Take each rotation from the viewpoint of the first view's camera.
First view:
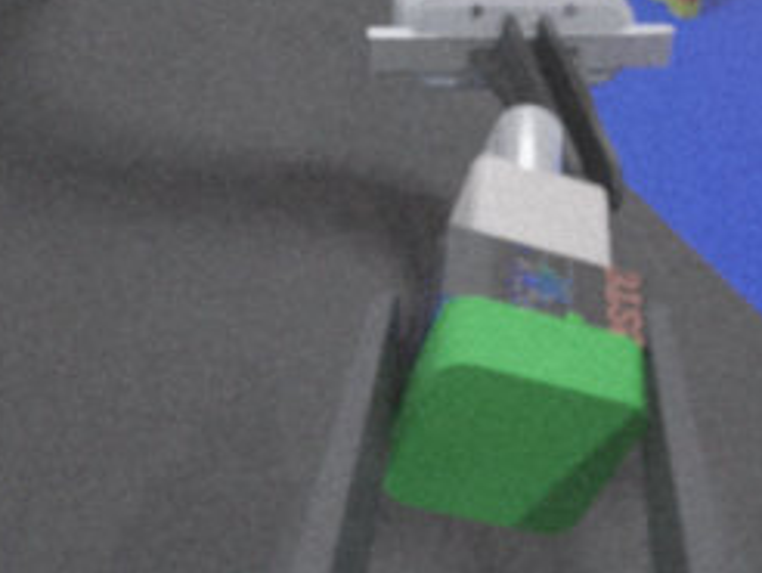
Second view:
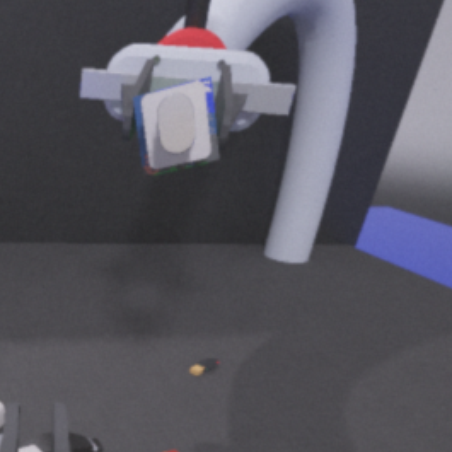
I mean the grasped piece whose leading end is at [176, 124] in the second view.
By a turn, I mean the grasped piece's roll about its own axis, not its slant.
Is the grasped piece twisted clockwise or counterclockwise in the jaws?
clockwise
